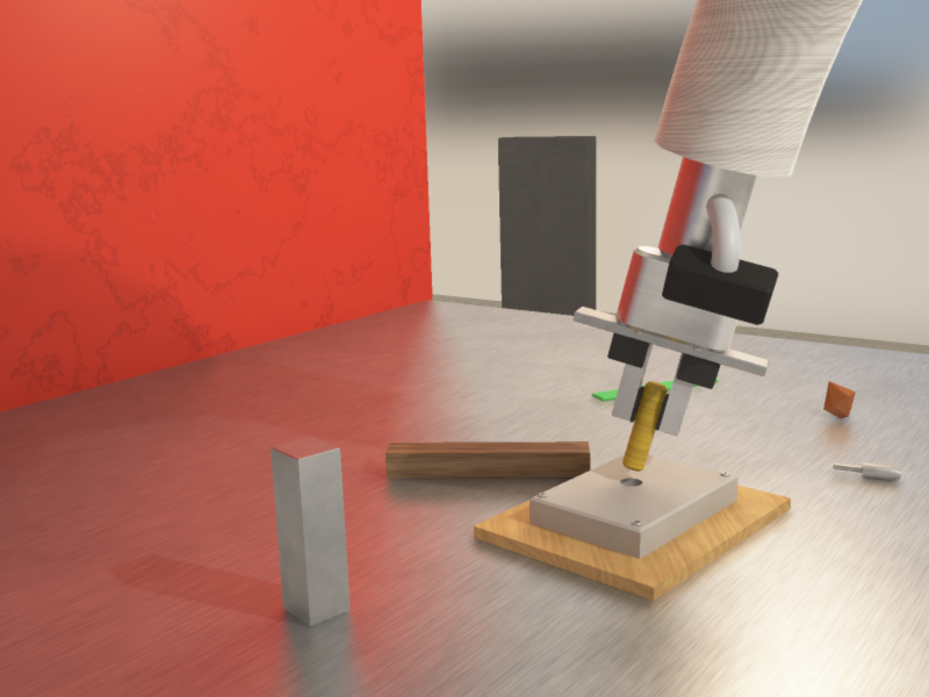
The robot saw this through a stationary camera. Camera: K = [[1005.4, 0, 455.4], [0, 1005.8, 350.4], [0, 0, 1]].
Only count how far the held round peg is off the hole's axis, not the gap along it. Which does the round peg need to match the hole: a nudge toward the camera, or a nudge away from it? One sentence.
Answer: It needs a nudge toward the camera.
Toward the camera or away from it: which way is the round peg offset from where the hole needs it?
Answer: Away
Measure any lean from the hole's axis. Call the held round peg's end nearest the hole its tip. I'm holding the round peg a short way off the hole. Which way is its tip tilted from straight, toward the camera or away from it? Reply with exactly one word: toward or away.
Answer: toward
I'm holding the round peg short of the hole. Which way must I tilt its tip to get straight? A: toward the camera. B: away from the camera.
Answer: B
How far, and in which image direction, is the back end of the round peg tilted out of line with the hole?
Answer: 16° to the right
